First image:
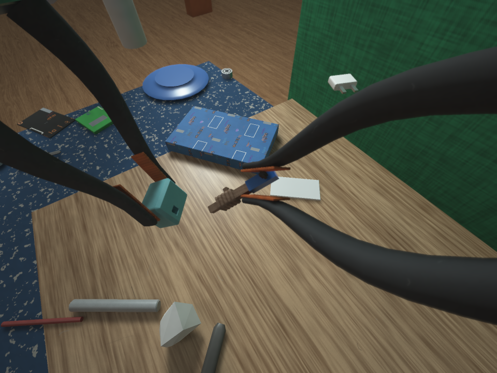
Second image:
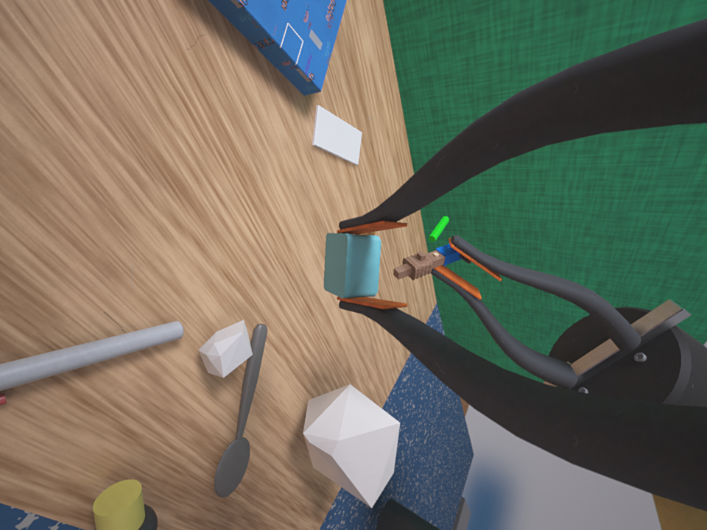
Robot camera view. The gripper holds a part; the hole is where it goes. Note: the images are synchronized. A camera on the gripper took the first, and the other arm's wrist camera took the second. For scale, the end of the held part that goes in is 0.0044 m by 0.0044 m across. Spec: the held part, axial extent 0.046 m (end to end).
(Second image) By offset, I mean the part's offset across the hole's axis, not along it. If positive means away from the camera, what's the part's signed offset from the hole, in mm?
+7.4 mm
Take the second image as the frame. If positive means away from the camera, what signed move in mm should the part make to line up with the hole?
-7.4 mm
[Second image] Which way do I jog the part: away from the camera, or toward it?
toward
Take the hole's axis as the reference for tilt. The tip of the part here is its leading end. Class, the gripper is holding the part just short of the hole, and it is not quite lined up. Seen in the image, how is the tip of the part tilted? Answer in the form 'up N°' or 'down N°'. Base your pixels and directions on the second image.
down 18°
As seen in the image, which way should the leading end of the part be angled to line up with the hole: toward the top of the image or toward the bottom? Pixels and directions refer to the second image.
top
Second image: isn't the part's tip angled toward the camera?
no
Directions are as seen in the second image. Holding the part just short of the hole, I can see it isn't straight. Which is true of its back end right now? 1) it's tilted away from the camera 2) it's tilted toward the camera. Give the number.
2
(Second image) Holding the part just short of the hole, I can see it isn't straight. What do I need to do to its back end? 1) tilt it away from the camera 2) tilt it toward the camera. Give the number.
1
